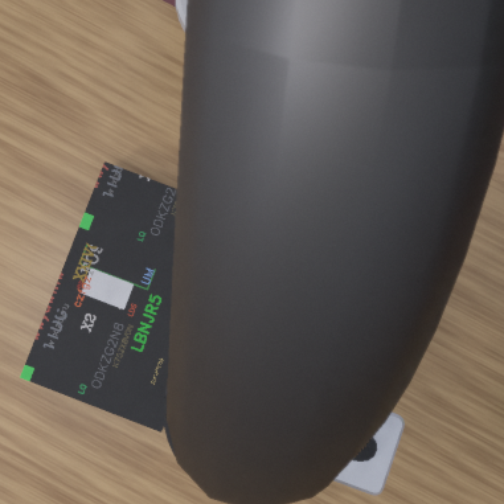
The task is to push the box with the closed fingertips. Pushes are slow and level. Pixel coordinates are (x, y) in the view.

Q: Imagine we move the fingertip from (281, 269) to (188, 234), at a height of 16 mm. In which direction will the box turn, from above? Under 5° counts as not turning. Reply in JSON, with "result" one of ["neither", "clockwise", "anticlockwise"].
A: {"result": "anticlockwise"}
